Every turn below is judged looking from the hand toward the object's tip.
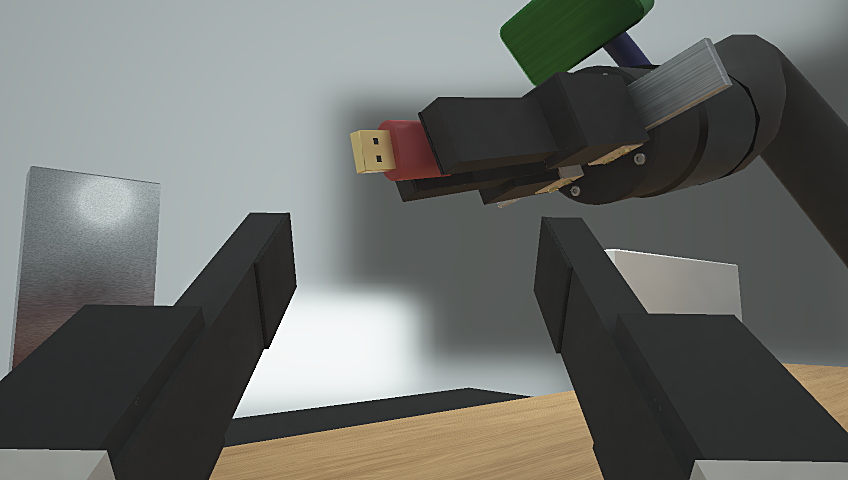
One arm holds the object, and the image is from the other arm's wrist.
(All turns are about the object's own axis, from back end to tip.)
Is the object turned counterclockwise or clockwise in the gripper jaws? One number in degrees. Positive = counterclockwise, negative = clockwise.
14
